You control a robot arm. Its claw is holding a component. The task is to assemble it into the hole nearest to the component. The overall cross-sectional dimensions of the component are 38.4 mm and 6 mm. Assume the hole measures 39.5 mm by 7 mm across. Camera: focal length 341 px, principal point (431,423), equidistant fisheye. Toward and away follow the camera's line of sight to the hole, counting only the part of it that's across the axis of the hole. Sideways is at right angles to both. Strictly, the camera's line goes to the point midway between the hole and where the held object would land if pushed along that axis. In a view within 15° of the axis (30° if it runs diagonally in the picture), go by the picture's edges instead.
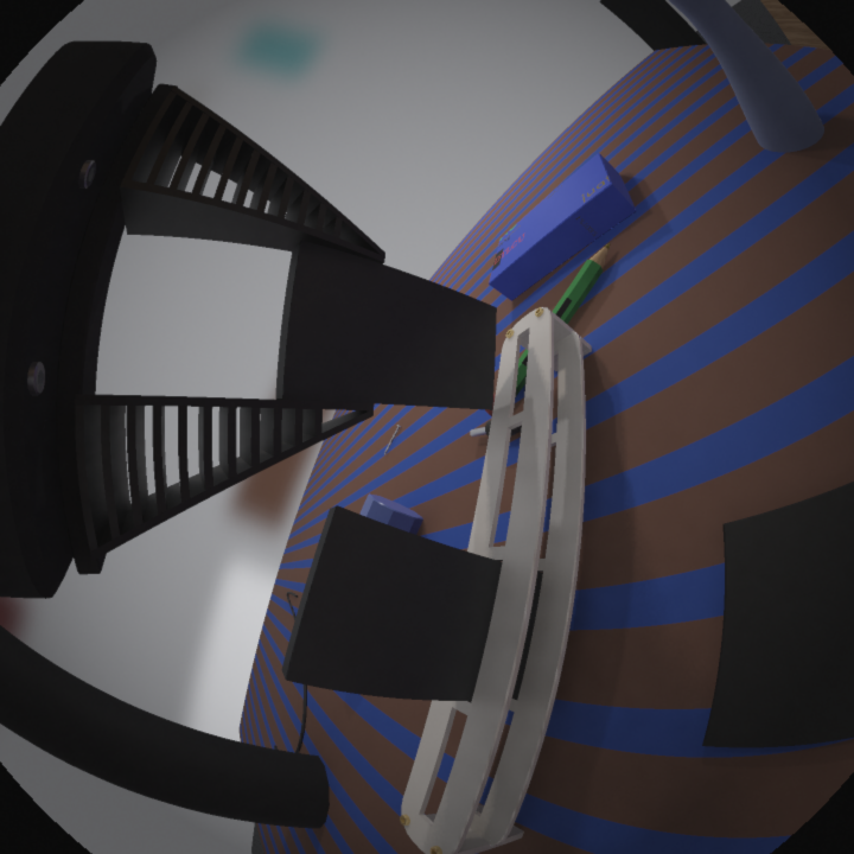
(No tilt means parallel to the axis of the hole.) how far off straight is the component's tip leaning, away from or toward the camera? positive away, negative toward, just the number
+29°
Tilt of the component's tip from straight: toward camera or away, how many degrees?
Away, 29°
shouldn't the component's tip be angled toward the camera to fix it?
yes
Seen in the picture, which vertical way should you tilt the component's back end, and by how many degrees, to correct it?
Up, 12°
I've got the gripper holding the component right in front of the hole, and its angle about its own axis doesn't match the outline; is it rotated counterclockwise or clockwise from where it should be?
It's rotated 21° clockwise from where it should be.
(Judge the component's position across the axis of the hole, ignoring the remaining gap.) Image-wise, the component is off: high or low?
Low
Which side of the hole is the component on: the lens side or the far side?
the far side
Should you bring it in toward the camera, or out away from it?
In toward the camera
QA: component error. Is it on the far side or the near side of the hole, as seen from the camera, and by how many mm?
Far side, 8.7 mm
